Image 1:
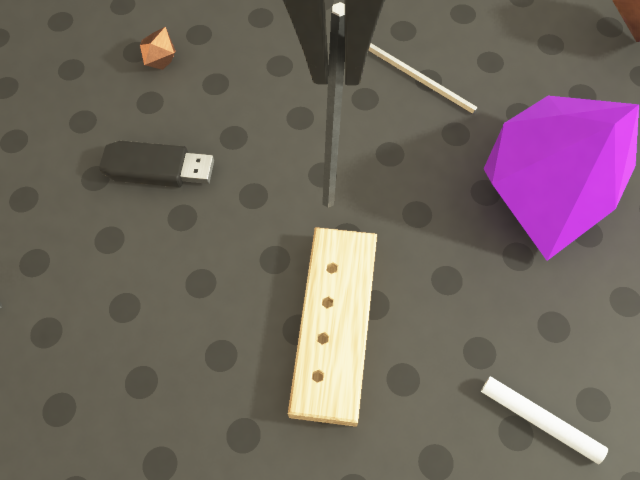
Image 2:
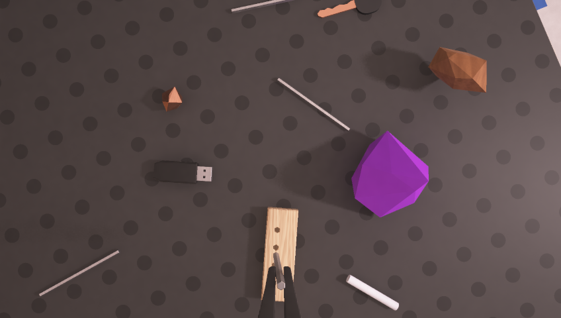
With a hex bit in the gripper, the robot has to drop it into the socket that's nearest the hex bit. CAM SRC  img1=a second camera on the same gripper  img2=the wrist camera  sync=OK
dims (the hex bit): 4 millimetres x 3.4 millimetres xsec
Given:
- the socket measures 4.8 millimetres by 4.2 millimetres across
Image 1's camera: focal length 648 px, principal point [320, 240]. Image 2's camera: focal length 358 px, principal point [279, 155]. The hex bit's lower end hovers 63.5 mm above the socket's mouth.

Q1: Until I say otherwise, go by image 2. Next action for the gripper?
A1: Tilt the hex bit's rear end 2° left and 4° down in the image, pivoting on its tip. Twist it 4° clockwise, as seen from its rear end. Move the hex bit 0.6 mm right and 4.4 mm up in the image. Then guide it straight in.
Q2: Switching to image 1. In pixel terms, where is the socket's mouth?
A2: [331, 267]
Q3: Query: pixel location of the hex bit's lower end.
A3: [328, 202]
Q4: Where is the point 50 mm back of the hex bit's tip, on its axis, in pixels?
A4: [335, 89]
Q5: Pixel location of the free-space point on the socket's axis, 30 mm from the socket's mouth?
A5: [331, 235]
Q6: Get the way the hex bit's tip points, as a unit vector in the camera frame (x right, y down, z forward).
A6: [-0.02, 0.47, 0.88]
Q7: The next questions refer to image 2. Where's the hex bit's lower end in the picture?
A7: [275, 254]
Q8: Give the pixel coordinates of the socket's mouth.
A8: [277, 230]
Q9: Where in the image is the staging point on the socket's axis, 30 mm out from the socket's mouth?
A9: [276, 237]
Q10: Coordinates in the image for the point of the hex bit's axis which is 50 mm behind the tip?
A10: [279, 273]
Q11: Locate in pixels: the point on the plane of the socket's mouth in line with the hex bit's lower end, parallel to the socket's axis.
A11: [276, 235]
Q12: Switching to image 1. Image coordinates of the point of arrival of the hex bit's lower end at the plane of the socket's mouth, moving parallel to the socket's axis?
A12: [329, 278]
